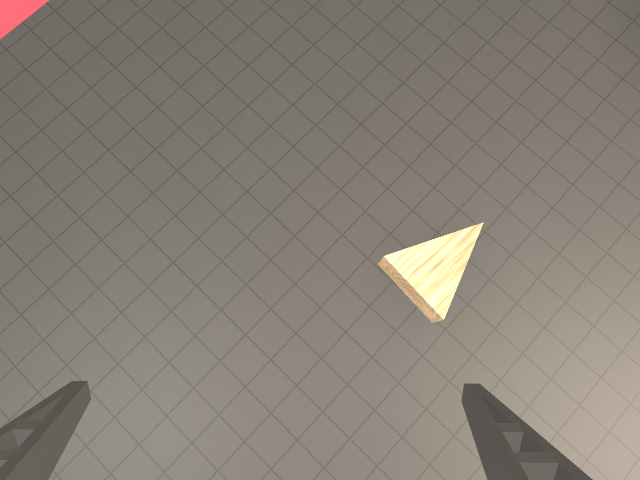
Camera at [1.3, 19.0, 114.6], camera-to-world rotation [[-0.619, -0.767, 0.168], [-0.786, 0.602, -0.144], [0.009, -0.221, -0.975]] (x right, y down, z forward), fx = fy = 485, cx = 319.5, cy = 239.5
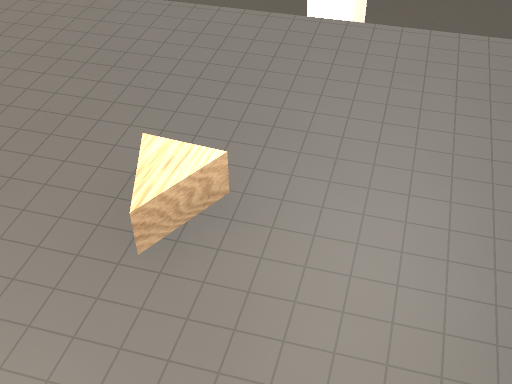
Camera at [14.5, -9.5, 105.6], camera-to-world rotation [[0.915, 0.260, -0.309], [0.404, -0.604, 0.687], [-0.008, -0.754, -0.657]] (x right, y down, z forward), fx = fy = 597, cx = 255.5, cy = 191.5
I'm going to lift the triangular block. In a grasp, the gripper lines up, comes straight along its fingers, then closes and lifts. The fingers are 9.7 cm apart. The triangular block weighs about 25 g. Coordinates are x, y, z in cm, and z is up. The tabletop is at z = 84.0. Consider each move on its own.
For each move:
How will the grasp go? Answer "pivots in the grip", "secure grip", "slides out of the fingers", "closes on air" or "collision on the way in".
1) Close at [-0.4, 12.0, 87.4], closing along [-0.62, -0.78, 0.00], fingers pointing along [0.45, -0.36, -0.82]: closes on air
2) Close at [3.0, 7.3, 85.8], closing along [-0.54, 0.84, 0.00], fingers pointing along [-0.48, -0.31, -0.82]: collision on the way in
